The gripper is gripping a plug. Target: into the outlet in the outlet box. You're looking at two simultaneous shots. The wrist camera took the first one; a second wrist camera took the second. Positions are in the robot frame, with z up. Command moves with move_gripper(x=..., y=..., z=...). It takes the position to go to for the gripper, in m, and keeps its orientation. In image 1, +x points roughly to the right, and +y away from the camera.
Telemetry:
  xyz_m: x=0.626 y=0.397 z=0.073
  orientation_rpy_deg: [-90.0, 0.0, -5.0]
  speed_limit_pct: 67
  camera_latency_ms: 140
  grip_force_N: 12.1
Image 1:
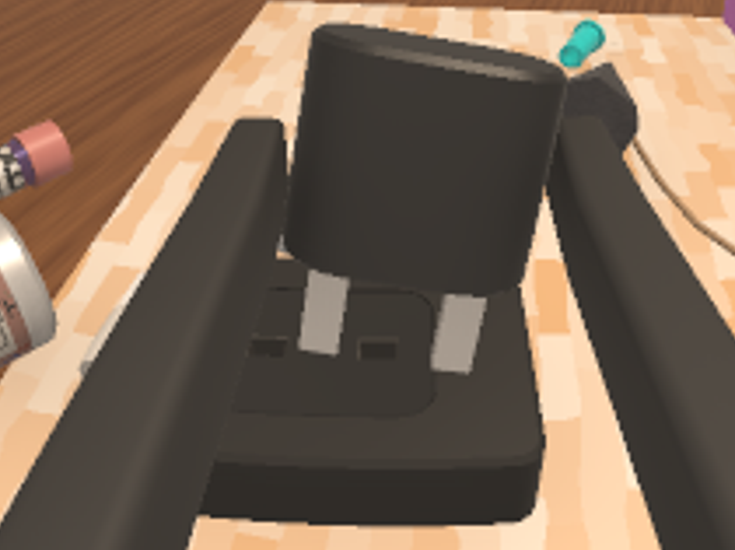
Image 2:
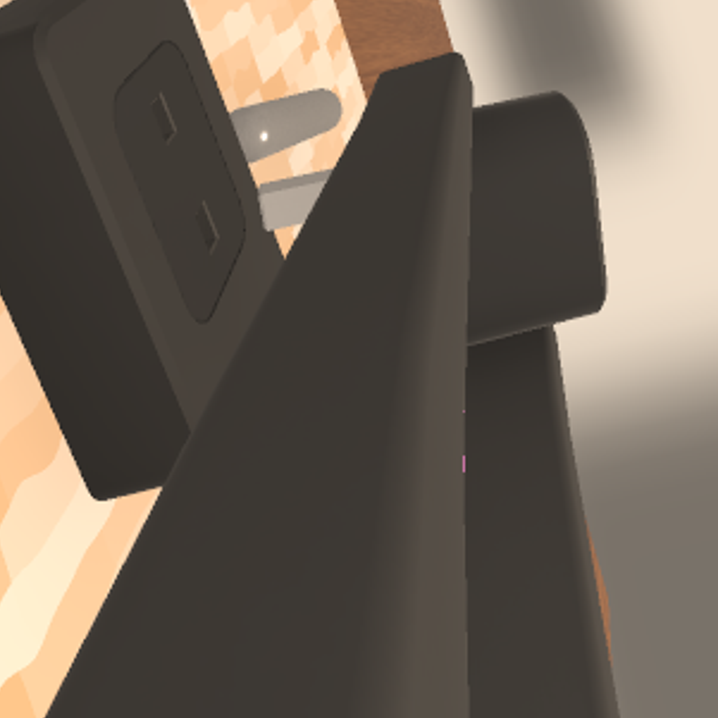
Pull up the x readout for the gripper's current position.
0.626
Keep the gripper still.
move_gripper(x=0.626, y=0.397, z=0.073)
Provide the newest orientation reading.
[-90.0, 0.0, -5.0]
